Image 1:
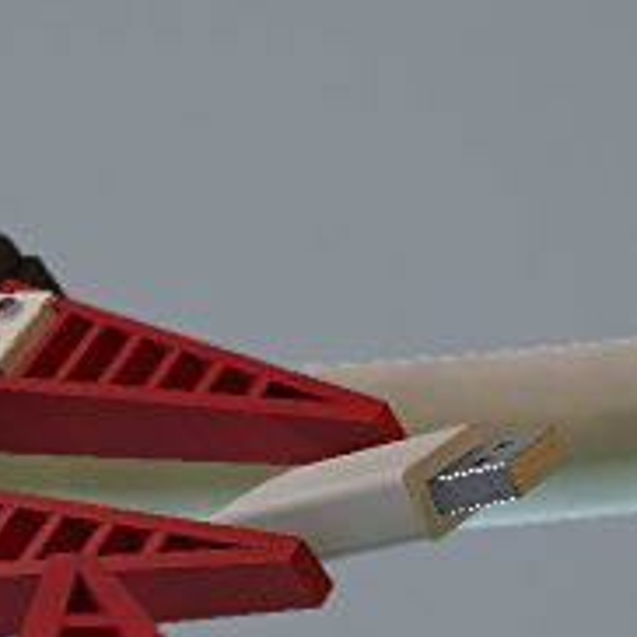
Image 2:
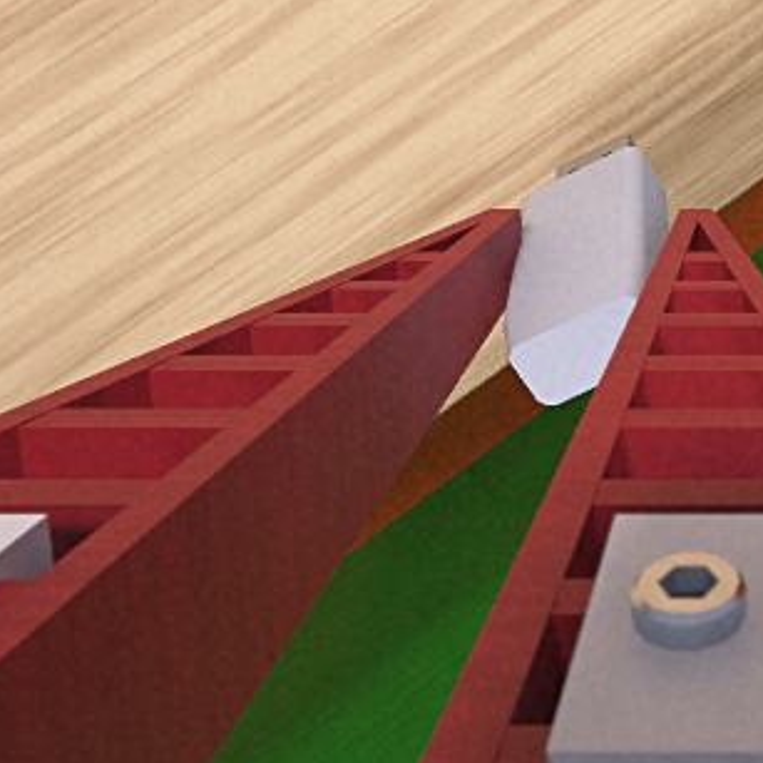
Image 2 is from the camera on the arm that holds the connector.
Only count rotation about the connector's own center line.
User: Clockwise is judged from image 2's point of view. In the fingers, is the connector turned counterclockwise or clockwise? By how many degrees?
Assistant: 25° counterclockwise
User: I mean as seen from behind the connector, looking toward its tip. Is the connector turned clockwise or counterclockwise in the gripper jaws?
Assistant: Counterclockwise
